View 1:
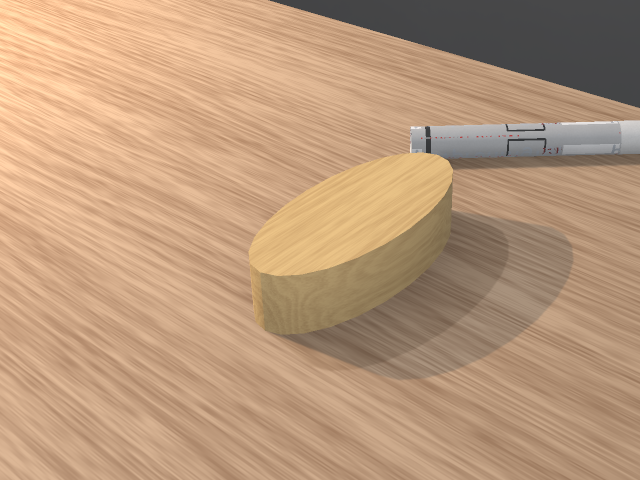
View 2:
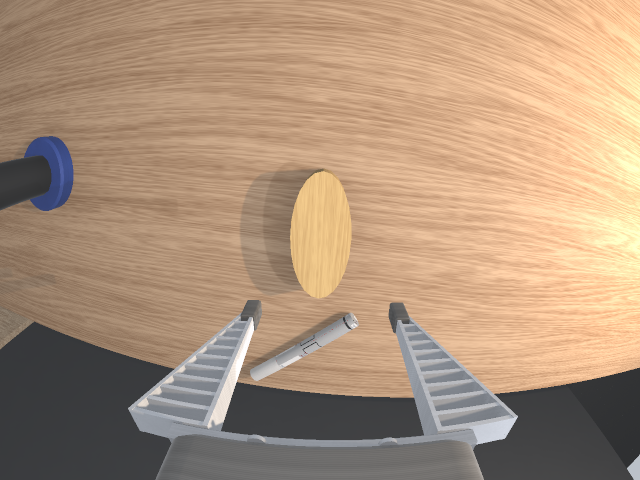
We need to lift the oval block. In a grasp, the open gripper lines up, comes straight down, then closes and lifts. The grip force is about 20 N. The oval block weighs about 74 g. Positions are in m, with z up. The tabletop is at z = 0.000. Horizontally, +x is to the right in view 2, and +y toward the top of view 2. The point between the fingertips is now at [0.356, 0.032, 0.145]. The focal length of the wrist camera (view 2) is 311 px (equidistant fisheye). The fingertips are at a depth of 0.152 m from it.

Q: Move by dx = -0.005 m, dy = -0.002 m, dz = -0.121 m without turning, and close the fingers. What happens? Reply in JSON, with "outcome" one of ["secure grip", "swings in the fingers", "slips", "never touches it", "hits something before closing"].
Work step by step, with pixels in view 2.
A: Open fingertips: [283, 238] and [357, 239]
Their height above the table: 0.024 m
Way in: clear.
The fingers overlap it by 0.003 m from their tips.
Width at the pads: 0.051 m
Once gripped, the pads press on it head-on.
Weight: about 74 g
Center of mass: [321, 234], 0.001 m horizontally from the middle of where it's gripped
The pads can hold that.
Answer: {"outcome": "secure grip"}
